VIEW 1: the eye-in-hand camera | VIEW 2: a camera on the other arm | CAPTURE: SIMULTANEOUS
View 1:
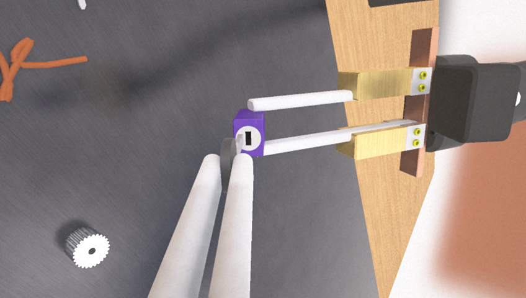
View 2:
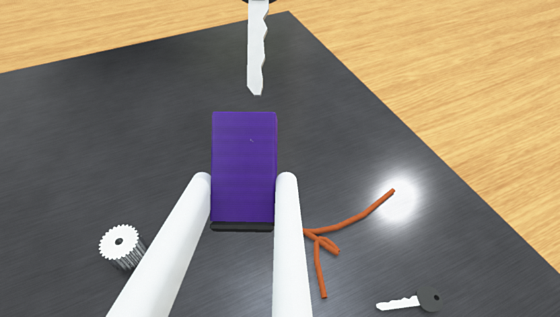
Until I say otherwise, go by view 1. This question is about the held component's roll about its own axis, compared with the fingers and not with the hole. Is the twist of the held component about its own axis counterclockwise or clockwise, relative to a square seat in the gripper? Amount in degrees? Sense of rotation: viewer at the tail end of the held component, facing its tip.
0 deg

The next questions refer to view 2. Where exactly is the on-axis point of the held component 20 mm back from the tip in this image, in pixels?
(258, 37)

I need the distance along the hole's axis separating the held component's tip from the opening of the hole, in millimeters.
7

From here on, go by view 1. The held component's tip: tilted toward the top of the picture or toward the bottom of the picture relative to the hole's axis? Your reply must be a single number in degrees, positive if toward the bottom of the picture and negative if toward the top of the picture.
0

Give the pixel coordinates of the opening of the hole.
(248, 138)

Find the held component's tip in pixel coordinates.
(241, 136)

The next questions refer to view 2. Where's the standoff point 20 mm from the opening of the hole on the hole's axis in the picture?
(247, 55)

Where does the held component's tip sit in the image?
(257, 95)

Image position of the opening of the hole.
(246, 115)

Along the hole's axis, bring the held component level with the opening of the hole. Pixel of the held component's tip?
(257, 117)

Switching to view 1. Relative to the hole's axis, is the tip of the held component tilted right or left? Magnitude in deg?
0 deg

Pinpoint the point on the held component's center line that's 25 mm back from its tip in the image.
(234, 151)

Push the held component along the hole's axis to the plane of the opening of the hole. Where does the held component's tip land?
(242, 132)

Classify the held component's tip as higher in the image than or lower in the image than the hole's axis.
Higher

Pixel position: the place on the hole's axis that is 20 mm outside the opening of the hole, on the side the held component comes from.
(244, 149)
